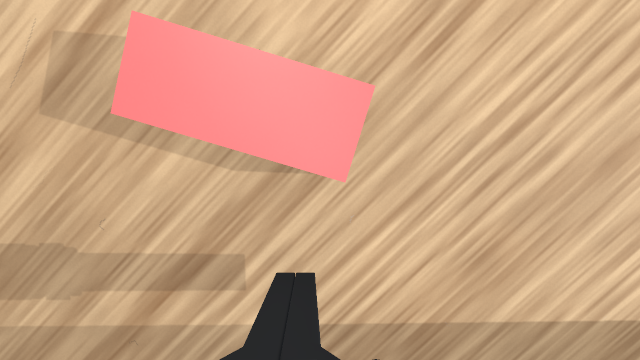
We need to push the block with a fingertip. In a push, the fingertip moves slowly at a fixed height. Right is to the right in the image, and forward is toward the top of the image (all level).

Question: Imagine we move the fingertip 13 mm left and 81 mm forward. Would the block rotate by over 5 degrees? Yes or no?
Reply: Yes

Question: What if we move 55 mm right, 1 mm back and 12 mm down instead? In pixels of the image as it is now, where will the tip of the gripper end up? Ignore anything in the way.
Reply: (431, 280)

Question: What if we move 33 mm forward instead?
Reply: (294, 206)
